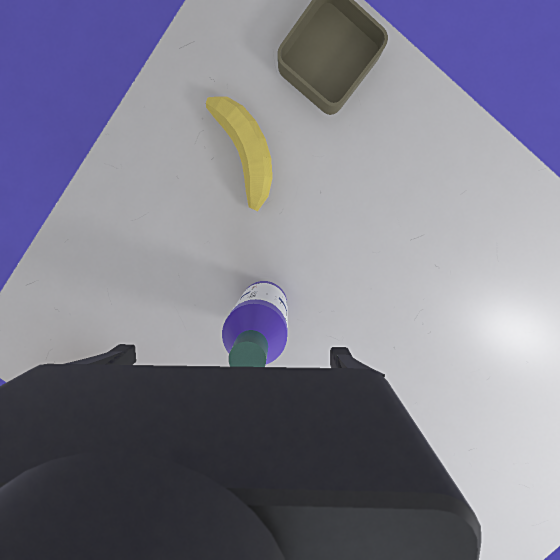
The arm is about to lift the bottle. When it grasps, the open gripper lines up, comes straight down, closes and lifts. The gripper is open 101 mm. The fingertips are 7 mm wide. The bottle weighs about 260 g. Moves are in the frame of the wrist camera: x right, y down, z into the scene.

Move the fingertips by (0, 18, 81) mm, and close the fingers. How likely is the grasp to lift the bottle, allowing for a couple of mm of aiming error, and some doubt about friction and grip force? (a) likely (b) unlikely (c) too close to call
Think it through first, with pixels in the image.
Open fingertips: (185, 352) and (313, 353)
Their height above the table: 155 mm
Way in: clear.
The fingers overlap it by 15 mm from their tips.
Width at the pads: 27 mm
Once gripped, the pads press on it head-on.
Weight: about 260 g
Center of mass: (259, 319), 2 mm horizontally from the middle of where it's gripped
The pads can hold that.
Answer: a
